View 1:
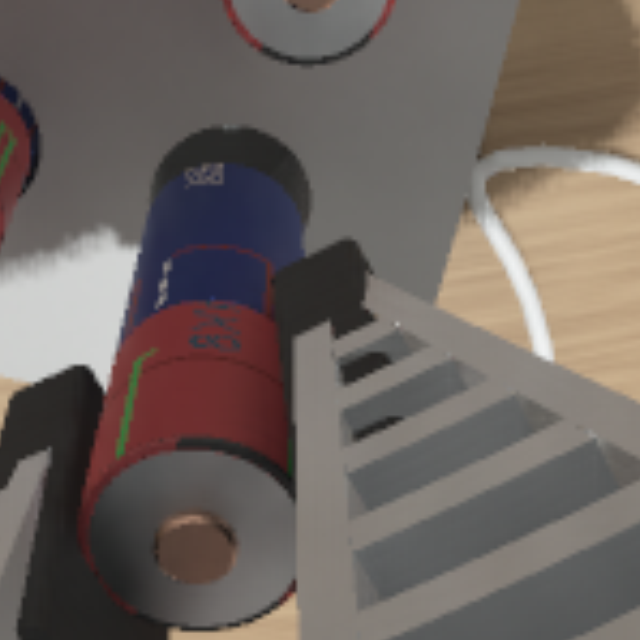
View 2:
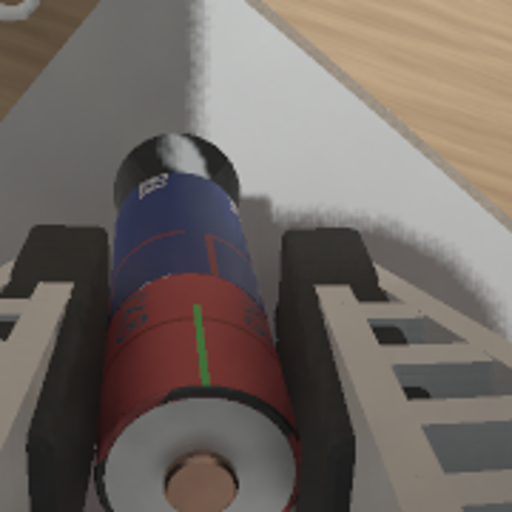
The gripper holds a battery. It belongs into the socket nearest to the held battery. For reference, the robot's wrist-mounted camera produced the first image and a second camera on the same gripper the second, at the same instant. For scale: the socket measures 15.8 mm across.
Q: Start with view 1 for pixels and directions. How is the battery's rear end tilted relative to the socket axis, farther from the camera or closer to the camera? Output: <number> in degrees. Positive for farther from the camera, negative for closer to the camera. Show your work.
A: If it were straight, the battery would be seen about 20° from end-on
It's seen about 22° from end-on
Its rear end leans 22 - 20 = 2° farther from the camera, so its tip points closer to the camera
Final answer: 2
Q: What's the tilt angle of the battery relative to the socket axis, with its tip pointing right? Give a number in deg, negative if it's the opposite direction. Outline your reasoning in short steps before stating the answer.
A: Tip at (223, 236)
50 mm back along its center line: (196, 541)
If it were straight, that would be at (233, 523)
The difference has a component of 38.6 px left
At about 16.94 px/mm, that's 38.6 / 16.94 = 2.3 mm
Its rear end leans asin(2.3 / 50) = 3° that way, so its tip points right
Final answer: 3
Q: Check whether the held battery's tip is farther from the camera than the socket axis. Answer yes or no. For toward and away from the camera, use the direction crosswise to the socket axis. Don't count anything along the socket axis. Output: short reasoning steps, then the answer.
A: View 1: tip at (223, 236), socket at (230, 202)
View 2: tip at (178, 231), socket at (176, 194)
Let g be the gap along the axis, d the offset away from view 1's camera, and s the offset to the right in view 1
s ≈ -0.7 mm
In view 1 it looks 3.0 mm out along the axis: 0.32 g + 0.95 d + 0.01 s = 3.0
In view 2 it looks 4.2 mm out along the axis: 0.31 g - 0.89 d - 0.35 s = 4.2
Solving: g = 11.1 mm, d = -0.6 mm
Final answer: no
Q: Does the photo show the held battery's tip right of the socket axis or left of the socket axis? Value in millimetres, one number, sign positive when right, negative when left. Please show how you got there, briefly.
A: Tip at (223, 236), socket at (230, 202)
Gap along the axis ≈ 11.1 mm
Pushed straight in, it lands at (222, 197)
Its miss has a component of 7.4 px left
Scale that way ≈ 10.3 px/mm
Offset = 7.4 / 10.3 = 0.7 mm
Final answer: -0.7
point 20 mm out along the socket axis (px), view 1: (233, 278)
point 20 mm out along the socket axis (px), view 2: (172, 252)
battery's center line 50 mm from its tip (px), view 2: (200, 479)
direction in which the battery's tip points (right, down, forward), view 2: [0.00, -0.17, 0.99]
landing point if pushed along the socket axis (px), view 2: (179, 200)
